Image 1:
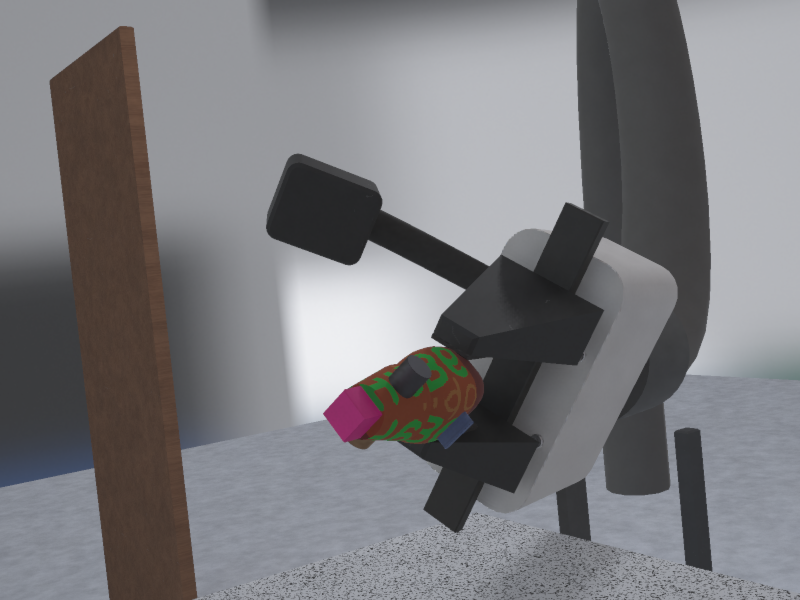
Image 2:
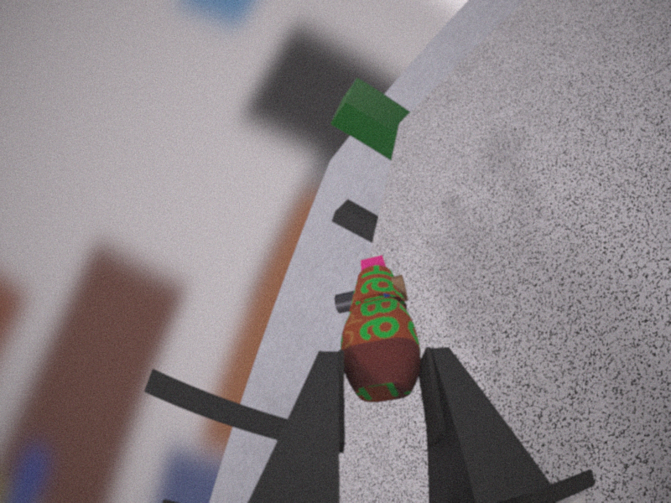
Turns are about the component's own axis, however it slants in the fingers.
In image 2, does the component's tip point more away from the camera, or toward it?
Away

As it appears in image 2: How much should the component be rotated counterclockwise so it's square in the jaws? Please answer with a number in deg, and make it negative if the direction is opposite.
-20

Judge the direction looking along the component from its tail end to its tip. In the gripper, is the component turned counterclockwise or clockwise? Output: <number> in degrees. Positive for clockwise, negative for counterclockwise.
-20
